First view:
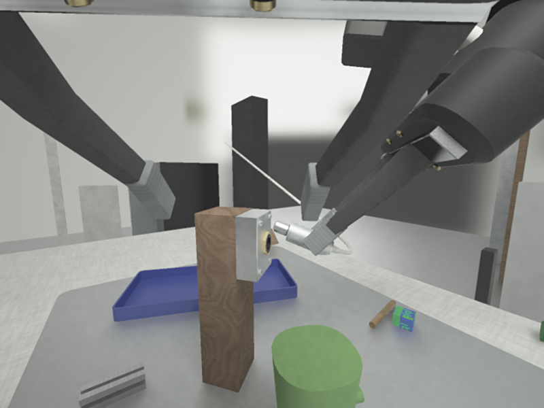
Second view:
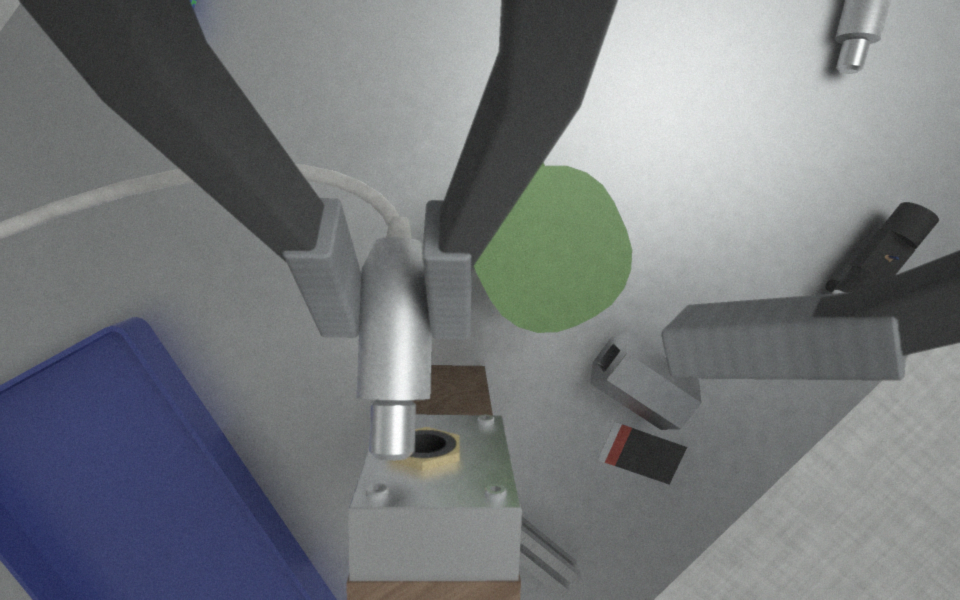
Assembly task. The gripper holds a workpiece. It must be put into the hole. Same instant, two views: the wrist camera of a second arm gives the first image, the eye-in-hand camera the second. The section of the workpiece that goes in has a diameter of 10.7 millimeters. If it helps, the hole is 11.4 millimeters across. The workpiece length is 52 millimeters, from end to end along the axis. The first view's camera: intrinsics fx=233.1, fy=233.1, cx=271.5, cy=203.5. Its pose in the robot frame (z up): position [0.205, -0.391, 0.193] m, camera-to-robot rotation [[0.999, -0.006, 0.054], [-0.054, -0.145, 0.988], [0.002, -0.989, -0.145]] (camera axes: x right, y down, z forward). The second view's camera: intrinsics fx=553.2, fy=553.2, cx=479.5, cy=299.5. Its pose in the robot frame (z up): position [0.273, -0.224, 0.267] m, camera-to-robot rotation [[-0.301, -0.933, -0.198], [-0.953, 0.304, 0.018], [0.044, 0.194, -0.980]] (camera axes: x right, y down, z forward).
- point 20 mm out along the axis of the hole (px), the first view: (291, 245)
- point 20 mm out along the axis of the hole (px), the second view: (425, 371)
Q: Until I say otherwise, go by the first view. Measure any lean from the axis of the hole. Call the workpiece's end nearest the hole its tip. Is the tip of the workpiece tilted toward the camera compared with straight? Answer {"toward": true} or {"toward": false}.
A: {"toward": true}
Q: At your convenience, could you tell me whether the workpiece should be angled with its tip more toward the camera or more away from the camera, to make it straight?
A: Away
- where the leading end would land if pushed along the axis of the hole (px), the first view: (270, 224)
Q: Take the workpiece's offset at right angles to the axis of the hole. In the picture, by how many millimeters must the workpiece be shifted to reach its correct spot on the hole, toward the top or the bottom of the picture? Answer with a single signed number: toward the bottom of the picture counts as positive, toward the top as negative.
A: +16 mm
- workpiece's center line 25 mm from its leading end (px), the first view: (301, 235)
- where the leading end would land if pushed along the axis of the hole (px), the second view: (391, 470)
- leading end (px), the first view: (274, 225)
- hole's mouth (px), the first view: (268, 243)
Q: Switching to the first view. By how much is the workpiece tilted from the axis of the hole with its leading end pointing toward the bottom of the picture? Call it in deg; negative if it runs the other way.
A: -17
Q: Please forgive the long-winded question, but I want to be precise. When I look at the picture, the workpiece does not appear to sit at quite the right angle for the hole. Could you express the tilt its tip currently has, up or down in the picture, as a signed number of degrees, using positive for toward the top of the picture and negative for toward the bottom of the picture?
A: +17°
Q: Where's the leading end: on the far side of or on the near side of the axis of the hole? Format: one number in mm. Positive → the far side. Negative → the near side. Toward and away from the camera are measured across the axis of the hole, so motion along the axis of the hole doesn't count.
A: 3
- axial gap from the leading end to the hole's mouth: 3 mm
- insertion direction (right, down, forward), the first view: [-0.96, -0.04, 0.28]
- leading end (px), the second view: (391, 457)
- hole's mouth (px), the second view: (424, 443)
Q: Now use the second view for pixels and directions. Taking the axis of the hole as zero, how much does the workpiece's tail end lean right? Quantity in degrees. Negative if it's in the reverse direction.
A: 1
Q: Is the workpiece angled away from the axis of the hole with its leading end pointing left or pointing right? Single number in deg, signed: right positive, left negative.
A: -1
